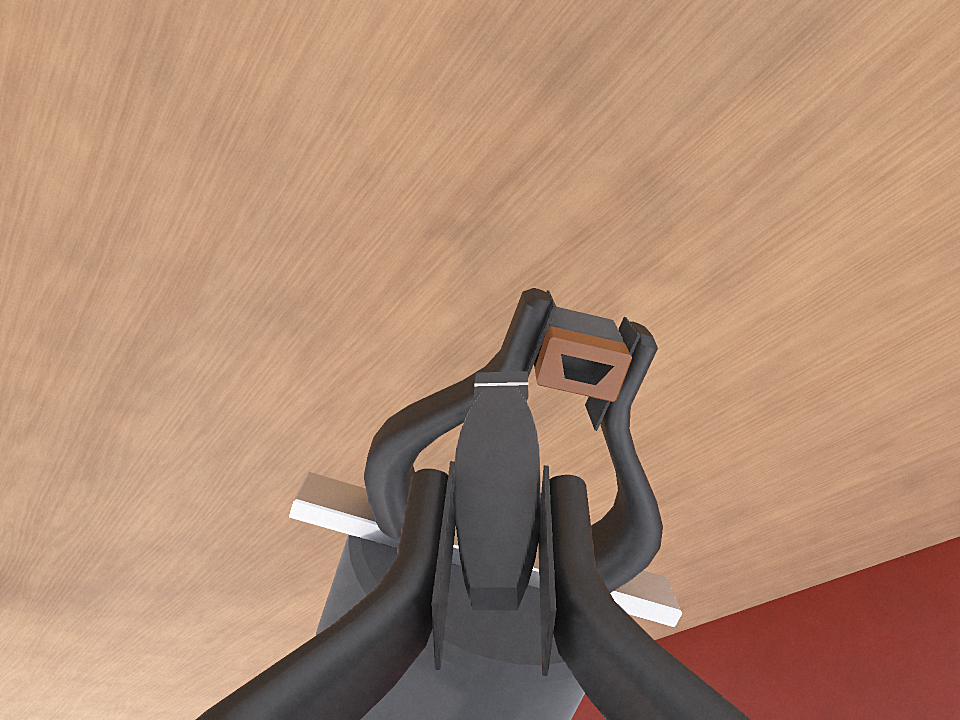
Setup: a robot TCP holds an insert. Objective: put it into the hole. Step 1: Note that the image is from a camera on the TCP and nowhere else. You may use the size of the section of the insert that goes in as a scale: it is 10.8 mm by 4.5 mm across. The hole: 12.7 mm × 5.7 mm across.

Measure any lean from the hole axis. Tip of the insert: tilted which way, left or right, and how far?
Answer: 4.2° to the right
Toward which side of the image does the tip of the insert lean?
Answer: Right
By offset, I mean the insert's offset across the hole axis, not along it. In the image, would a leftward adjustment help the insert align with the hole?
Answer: No
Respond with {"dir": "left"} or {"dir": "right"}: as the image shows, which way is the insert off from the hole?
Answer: {"dir": "left"}
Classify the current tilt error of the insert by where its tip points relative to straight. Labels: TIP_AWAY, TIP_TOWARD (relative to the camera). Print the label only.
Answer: TIP_TOWARD
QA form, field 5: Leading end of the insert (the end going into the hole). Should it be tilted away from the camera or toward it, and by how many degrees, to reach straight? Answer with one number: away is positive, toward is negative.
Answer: 9.1°
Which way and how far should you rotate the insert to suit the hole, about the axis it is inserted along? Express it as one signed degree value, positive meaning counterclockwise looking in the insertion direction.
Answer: -17.2°
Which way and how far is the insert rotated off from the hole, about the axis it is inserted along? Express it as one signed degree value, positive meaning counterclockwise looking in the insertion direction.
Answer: +17.2°
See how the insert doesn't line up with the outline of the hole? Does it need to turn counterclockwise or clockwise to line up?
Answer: clockwise
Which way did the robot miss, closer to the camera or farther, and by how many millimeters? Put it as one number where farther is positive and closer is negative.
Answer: -7.1 mm
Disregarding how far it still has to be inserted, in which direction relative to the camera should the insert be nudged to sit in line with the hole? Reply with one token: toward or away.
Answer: away
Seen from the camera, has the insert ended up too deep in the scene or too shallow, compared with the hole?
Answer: Too shallow
